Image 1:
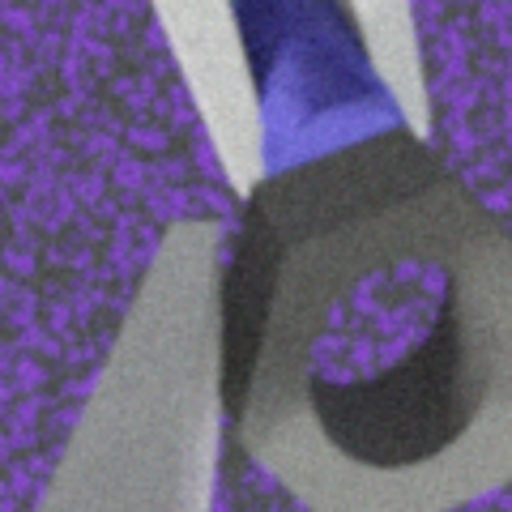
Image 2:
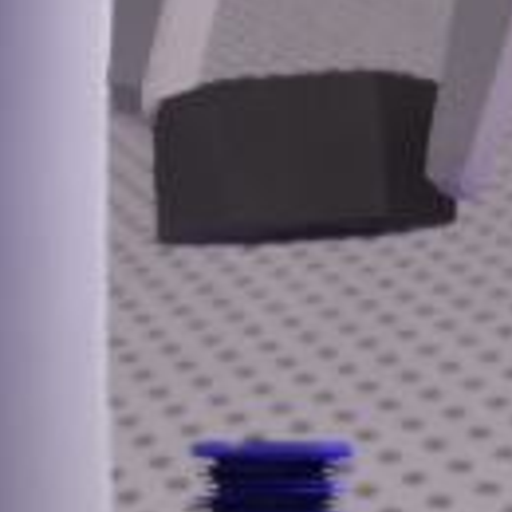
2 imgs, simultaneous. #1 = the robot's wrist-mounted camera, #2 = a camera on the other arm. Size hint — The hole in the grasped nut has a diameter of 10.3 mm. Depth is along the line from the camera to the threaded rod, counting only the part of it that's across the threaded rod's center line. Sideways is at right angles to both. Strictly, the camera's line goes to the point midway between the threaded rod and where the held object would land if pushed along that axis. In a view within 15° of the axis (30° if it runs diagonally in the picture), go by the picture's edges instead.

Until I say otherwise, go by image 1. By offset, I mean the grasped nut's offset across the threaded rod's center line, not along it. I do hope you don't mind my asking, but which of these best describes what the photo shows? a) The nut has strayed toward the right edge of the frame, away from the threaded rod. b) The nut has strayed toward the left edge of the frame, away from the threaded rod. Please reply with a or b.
b
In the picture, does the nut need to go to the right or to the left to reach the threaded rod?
It needs to go to the right.
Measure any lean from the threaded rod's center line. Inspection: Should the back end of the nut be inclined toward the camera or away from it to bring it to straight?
The back end should be inclined 2° away from the camera.
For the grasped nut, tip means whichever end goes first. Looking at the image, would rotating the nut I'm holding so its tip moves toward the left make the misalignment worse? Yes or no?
Yes
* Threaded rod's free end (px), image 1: (352, 181)
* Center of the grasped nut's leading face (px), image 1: (358, 286)
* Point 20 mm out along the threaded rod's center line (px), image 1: (438, 371)
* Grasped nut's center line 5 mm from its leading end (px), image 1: (384, 331)
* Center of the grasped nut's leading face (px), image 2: (307, 235)
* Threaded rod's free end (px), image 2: (271, 441)
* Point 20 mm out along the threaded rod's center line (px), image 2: (272, 91)
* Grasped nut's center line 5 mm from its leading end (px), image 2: (301, 149)
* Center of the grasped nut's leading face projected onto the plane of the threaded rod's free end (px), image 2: (308, 441)
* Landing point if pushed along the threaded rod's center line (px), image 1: (317, 186)
